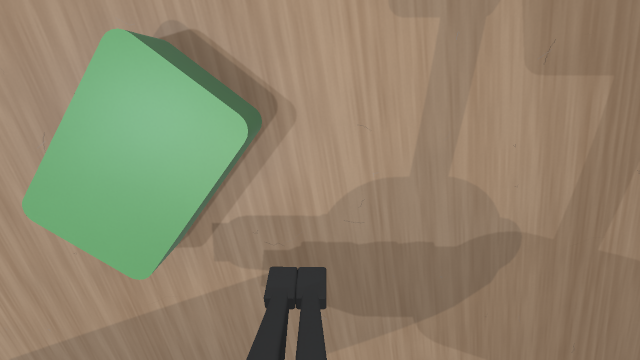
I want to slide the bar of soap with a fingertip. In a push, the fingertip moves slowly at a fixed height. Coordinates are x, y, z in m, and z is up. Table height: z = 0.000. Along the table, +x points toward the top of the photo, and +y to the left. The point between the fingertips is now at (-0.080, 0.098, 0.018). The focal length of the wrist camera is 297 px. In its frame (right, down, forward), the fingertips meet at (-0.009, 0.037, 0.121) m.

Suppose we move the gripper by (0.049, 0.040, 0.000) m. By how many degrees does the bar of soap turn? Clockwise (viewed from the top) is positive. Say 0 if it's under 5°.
-20
